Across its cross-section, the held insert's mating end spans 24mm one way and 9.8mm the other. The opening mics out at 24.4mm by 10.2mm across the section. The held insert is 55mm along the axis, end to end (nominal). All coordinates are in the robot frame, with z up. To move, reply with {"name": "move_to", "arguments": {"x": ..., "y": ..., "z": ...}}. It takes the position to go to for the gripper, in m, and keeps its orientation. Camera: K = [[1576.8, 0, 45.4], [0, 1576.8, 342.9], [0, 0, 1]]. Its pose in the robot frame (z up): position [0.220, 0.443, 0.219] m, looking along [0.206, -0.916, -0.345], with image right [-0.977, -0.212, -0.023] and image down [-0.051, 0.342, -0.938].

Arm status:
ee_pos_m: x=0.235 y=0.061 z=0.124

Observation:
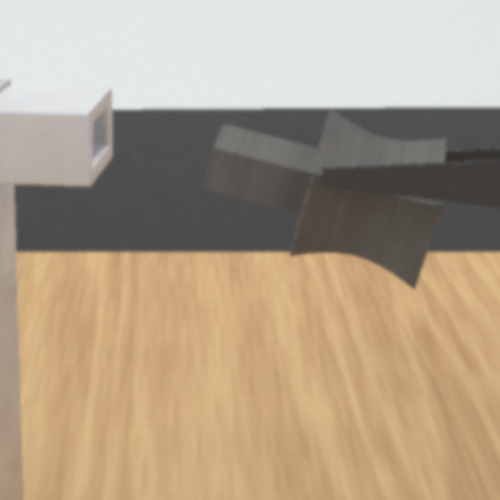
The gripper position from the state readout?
x=0.235 y=0.061 z=0.124

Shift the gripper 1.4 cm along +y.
{"name": "move_to", "arguments": {"x": 0.235, "y": 0.075, "z": 0.124}}
